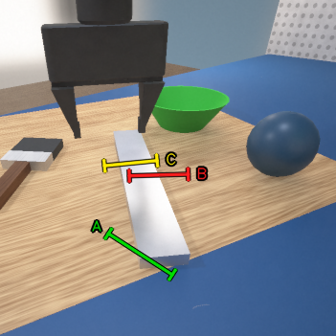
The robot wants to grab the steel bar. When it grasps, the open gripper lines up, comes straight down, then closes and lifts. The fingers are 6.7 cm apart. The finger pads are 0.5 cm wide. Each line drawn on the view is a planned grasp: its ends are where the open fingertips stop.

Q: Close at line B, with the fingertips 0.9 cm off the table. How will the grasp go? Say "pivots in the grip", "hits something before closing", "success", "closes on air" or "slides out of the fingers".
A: hits something before closing
